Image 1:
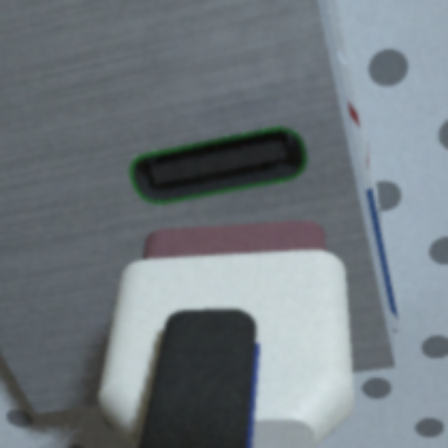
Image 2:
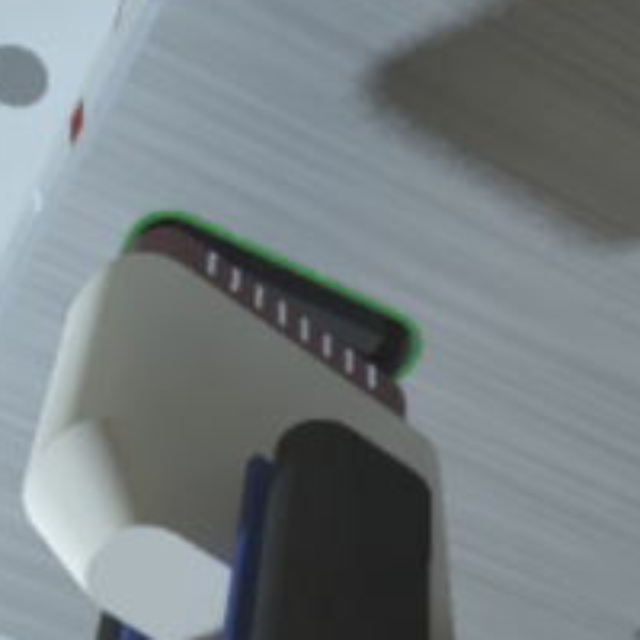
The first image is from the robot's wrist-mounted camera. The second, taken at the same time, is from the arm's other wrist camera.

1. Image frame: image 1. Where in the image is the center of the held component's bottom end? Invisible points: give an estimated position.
x=235, y=243
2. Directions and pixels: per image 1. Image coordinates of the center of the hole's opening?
x=216, y=167
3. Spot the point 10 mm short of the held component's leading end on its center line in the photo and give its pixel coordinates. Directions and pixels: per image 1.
x=232, y=287
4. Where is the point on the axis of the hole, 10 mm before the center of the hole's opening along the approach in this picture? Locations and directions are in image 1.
x=208, y=199
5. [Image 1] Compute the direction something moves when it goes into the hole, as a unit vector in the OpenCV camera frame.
[0.11, -0.67, 0.73]
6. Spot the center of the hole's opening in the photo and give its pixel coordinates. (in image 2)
x=273, y=304
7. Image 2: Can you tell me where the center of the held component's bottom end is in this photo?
x=264, y=340
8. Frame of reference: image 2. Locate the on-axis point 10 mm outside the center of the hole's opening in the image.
x=267, y=370
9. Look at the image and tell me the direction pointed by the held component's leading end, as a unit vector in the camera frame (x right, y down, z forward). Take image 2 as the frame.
[0.03, -0.59, 0.81]
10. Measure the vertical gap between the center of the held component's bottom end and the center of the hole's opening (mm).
14.4 mm
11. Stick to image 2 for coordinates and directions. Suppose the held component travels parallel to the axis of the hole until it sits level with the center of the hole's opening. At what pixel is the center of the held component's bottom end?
x=272, y=243
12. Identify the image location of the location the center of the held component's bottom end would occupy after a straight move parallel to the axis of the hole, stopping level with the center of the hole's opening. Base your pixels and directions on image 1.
x=244, y=194
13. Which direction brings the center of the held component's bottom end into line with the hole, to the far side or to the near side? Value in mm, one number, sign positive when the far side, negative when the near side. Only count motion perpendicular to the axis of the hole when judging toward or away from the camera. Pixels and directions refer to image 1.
-3.9
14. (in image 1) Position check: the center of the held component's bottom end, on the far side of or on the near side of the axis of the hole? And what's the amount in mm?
Far side, 3.9 mm
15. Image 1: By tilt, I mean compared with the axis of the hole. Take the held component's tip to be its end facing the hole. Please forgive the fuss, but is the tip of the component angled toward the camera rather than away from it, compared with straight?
Yes
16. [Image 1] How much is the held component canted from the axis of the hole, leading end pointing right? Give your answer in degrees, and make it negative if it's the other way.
-5
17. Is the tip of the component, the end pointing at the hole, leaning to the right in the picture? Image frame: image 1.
No
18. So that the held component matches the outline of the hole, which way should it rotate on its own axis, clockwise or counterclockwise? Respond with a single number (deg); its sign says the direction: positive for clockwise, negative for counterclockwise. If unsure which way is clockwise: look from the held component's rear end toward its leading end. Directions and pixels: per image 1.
-10
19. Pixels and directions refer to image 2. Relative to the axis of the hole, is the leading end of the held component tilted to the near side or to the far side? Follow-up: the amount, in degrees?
Far side, 7°
